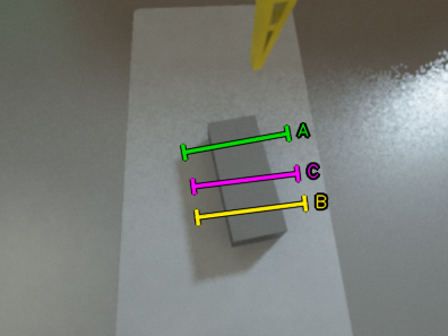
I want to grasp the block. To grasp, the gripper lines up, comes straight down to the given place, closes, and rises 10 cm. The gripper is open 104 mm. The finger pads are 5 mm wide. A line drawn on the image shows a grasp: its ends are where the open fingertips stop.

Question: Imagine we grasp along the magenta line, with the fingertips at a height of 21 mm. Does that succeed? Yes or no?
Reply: Yes
